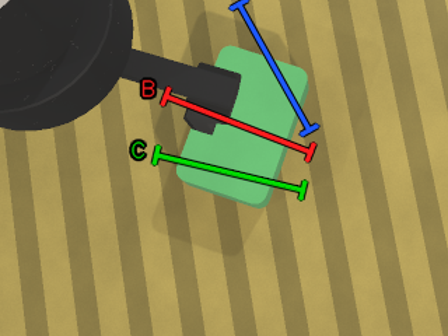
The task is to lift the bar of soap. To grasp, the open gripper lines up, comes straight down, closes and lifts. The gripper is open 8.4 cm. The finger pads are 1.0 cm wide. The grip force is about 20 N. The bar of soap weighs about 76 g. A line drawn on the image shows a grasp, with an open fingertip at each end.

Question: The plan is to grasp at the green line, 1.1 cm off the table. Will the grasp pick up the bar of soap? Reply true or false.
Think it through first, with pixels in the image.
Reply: Open fingertips: (156, 155) and (302, 190)
Way in: clear.
The fingers overlap it by 1.2 cm from their tips.
Width at the pads: 5.1 cm
Once gripped, the pads press on it head-on.
Weight: about 76 g
Center of mass: (244, 127), 2.7 cm horizontally from the middle of where it's gripped
The pads can hold that.
Answer: true
